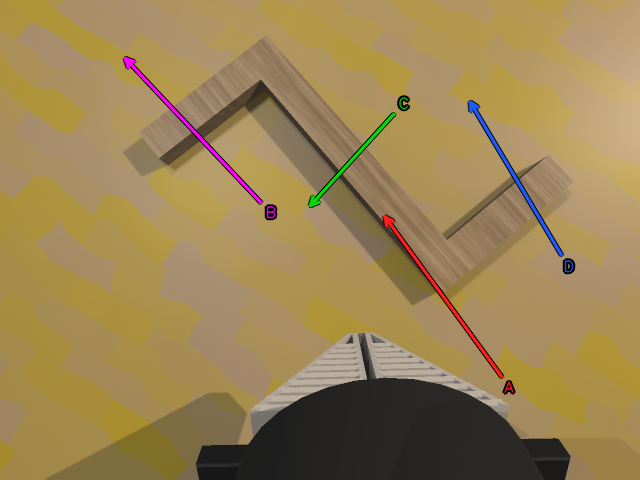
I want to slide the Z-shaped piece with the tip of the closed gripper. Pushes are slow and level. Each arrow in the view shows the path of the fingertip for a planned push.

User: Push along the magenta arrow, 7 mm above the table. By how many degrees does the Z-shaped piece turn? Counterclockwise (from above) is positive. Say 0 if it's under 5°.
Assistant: -15
